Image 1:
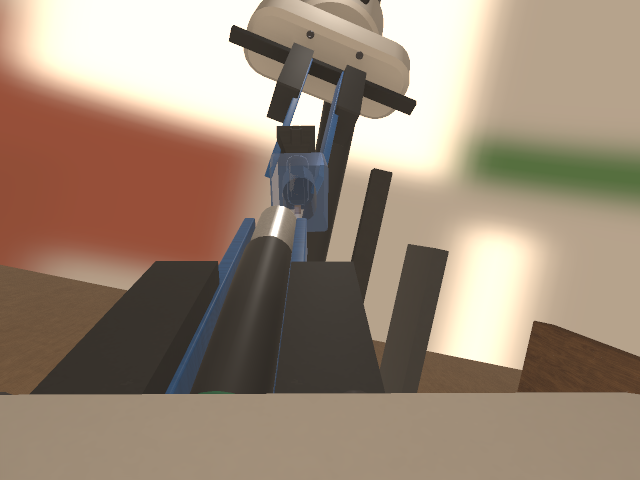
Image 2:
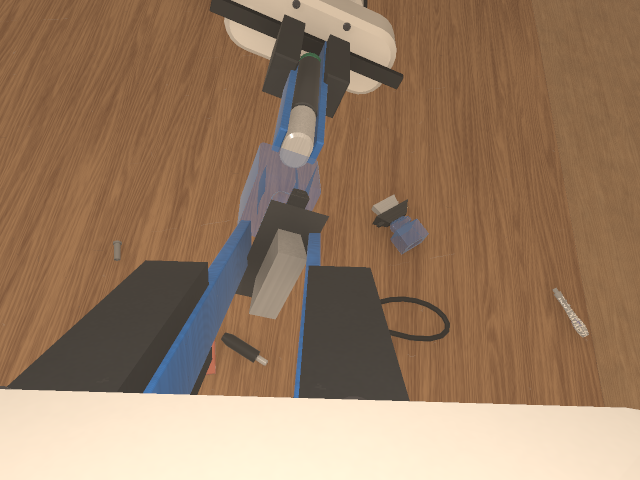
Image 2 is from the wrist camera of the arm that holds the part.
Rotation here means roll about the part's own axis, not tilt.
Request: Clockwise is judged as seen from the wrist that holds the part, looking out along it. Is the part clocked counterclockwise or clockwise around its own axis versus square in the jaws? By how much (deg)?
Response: 21° clockwise
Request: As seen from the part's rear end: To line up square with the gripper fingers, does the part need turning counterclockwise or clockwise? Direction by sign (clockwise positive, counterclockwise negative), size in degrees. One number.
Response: -21
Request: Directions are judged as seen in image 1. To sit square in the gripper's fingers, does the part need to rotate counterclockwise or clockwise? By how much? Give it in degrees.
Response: 21° clockwise
